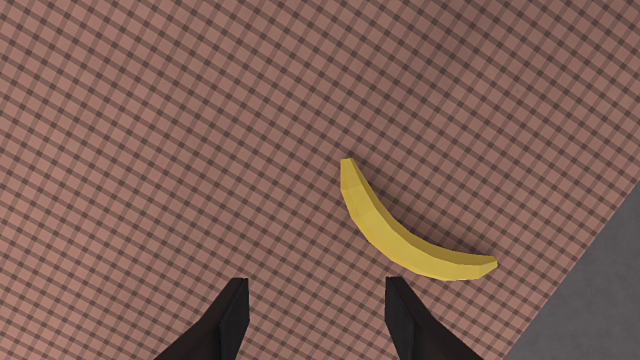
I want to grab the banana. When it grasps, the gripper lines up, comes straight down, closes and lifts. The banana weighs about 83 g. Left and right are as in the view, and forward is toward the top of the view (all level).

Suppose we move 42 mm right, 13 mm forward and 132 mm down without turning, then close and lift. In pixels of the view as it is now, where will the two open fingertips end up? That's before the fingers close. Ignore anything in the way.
(329, 205) and (395, 205)

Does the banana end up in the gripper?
Yes.

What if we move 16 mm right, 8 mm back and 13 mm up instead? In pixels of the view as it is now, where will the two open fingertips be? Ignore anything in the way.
(282, 335) and (431, 334)

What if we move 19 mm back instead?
(250, 338) and (383, 336)

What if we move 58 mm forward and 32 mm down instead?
(260, 164) and (373, 163)
